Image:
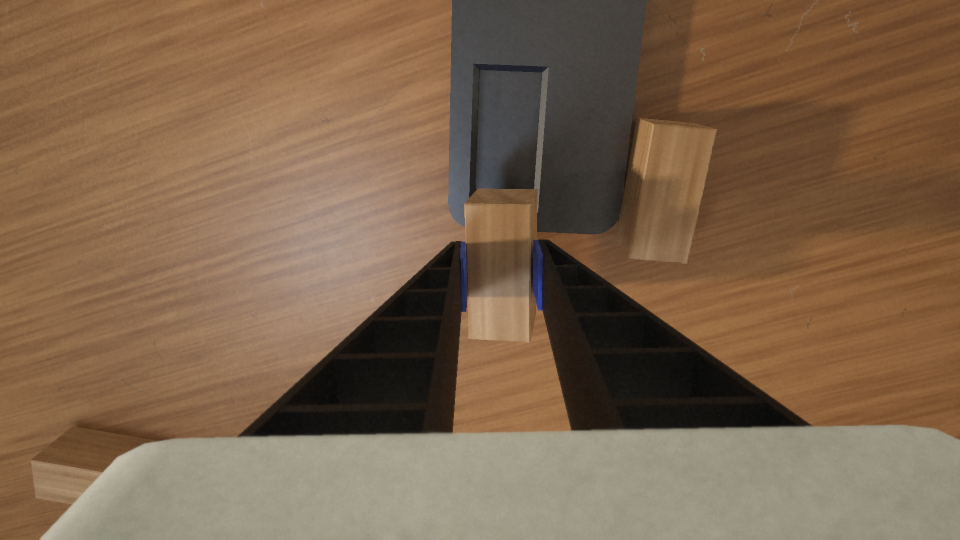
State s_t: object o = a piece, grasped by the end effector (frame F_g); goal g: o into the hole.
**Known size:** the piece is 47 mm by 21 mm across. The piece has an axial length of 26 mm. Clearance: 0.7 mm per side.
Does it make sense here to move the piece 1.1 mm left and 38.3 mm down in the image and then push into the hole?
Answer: No. That move goes the wrong way. Tilt the piece's rear end 6.8° right, pivoting on its leading end. Roll it 3.5° clockwise, as seen from its rear end. Move the piece 1.1 mm left and 38.3 mm up in the image. Then push it straight in.
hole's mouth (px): (506, 141)
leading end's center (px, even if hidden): (507, 252)
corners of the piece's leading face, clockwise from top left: (479, 189), (536, 190), (534, 311), (482, 309)
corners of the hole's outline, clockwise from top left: (478, 69), (542, 72), (533, 207), (474, 204)
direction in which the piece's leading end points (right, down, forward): [0.17, -0.32, 0.93]
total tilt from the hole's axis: 6.8°
